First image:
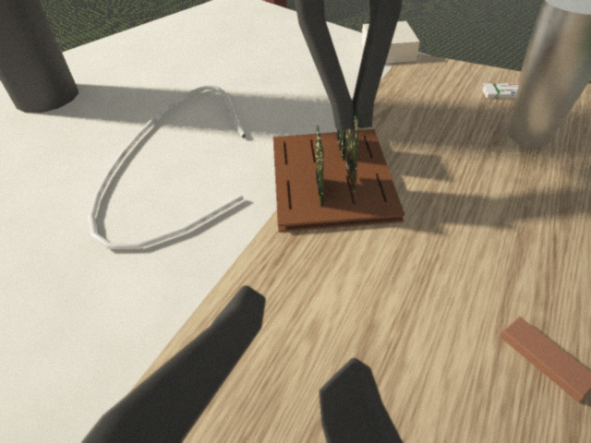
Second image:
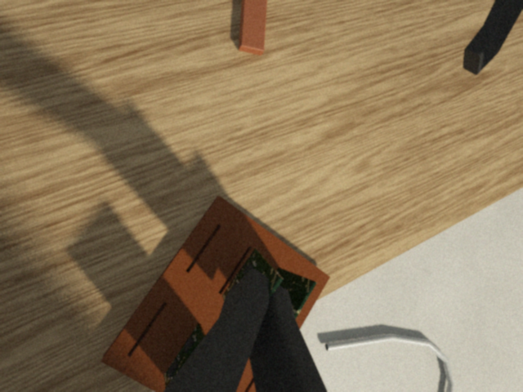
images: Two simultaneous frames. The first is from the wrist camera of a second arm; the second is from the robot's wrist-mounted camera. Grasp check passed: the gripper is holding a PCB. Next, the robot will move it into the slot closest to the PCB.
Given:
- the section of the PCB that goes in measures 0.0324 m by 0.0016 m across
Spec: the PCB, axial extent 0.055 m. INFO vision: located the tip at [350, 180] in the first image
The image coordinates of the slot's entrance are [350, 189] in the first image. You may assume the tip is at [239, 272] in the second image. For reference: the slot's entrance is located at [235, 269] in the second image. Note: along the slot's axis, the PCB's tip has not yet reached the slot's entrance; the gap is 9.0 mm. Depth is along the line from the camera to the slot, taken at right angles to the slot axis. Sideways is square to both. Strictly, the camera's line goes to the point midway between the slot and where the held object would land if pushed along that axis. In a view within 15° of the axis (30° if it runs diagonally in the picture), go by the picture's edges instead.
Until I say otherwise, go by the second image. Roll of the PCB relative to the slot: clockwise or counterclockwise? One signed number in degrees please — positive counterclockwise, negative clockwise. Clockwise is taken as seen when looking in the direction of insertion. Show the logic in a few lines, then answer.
Across its tip, its midline runs from [223, 295] to [255, 248]
Matched to the slot, that would run from [222, 295] to [256, 249]
So it's rolled about 1° counterclockwise
So: 1

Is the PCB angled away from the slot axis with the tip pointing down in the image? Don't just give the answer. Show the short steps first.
Tip at [239, 272]
10 mm back along its center line: [242, 277]
If it were straight, that would be at [244, 274]
The difference has a component of 3.2 px down in the image
At about 1.88 px/mm, that's 3.2 / 1.88 = 1.7 mm
Its tail end leans asin(1.7 / 10) = 10° that way, so its tip points up in the image
So: No

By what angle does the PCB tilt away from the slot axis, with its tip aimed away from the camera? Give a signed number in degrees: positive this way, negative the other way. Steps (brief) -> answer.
Tip at [239, 272]
10 mm back along its center line: [242, 277]
If it were straight, that would be at [244, 274]
The difference has a component of 0.2 px toward the camera
At about 1.75 px/mm, that's 0.2 / 1.75 = 0.1 mm
Its tail end leans asin(0.1 / 10) = 1° that way, so its tip points away from the camera
So: 1
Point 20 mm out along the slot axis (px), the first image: [351, 168]
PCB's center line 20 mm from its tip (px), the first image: [351, 156]
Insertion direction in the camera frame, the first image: [0.04, 0.70, 0.72]
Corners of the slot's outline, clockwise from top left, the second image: [249, 245], [252, 247], [221, 294], [218, 292]
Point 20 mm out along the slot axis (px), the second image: [244, 275]
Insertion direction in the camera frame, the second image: [-0.30, 0.07, 0.95]
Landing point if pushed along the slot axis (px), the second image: [235, 269]
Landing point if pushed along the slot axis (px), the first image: [350, 189]

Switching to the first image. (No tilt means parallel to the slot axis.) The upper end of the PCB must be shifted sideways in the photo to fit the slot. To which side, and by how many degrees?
Right, 2°
